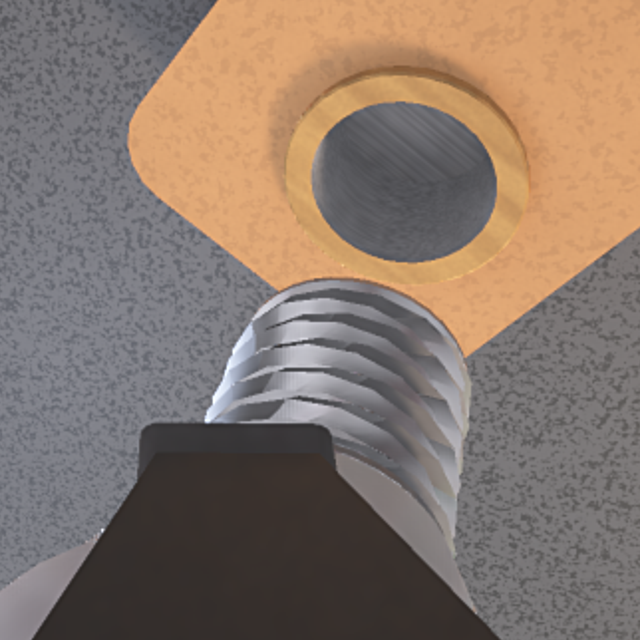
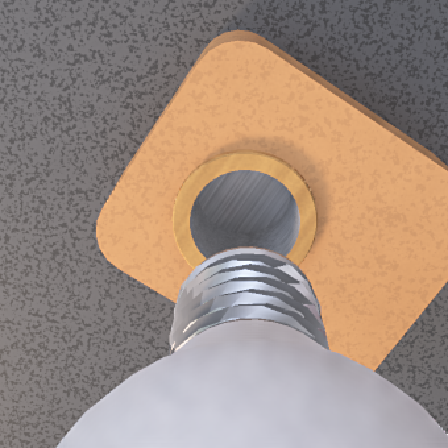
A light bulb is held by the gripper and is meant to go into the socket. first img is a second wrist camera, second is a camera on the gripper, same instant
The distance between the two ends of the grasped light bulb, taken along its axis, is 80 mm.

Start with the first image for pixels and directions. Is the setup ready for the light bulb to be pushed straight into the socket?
Yes. It's lined up and straight, so guide it straight in.
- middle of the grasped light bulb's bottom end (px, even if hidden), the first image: (353, 366)
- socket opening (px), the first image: (401, 185)
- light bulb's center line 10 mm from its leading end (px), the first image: (336, 428)
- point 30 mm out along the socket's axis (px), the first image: (370, 304)
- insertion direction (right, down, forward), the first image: [0.30, -0.49, 0.82]
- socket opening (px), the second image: (245, 222)
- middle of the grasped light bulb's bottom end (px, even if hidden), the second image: (247, 309)
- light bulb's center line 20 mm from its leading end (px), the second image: (249, 377)
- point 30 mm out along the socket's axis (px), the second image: (246, 279)
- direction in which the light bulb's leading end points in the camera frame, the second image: [-0.01, -0.23, 0.97]
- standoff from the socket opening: 41.8 mm
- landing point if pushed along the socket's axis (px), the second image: (244, 222)
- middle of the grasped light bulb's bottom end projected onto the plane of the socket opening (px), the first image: (400, 186)
